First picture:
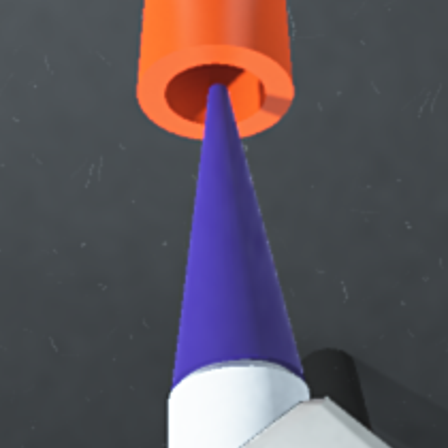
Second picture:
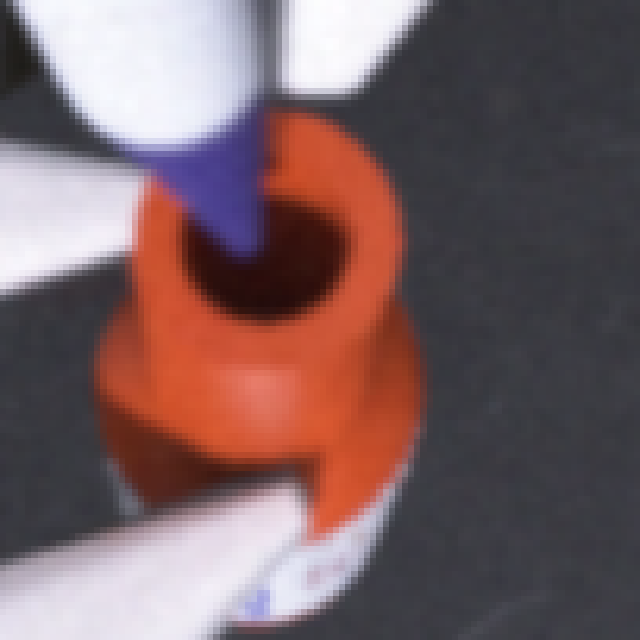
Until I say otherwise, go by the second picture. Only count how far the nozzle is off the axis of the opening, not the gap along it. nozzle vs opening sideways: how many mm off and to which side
1.4 mm, left
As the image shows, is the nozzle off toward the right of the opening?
No
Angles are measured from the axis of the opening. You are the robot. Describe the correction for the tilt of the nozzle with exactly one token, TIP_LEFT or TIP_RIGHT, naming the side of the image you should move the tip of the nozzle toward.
TIP_LEFT
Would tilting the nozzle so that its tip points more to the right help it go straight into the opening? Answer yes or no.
no
